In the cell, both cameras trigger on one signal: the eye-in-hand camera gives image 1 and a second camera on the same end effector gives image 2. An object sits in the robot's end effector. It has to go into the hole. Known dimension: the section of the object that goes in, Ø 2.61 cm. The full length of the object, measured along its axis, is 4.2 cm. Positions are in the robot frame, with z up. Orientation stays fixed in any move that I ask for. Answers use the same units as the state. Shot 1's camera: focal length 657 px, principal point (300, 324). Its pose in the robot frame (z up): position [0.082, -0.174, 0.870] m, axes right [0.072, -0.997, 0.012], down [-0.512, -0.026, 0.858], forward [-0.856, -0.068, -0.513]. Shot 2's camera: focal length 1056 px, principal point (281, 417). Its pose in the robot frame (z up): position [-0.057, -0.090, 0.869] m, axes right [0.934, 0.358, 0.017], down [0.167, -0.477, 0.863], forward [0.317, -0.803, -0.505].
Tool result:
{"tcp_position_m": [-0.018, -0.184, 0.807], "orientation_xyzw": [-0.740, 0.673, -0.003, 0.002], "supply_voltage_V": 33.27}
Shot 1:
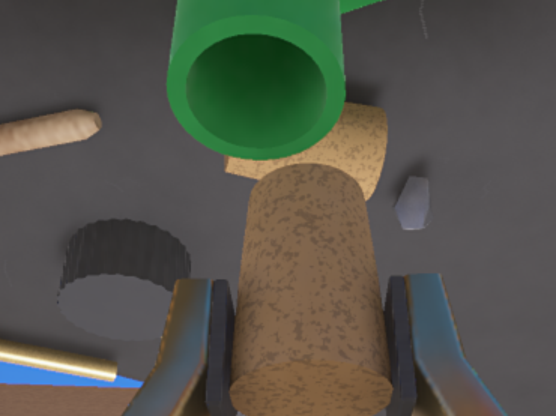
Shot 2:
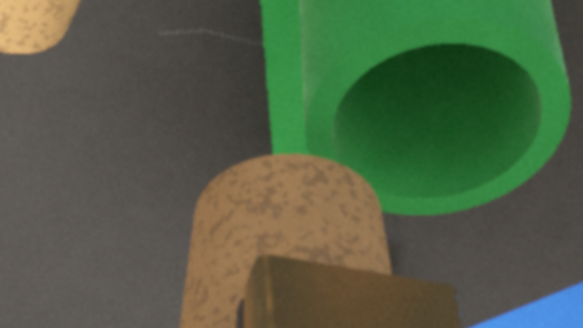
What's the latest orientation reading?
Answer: [-0.740, 0.673, -0.003, 0.002]
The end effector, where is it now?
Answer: [-0.018, -0.184, 0.807]
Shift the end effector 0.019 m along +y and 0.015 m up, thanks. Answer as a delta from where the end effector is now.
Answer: [0.000, 0.019, 0.015]
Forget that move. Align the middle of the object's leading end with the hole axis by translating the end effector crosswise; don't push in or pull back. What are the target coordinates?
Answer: [-0.002, -0.173, 0.807]
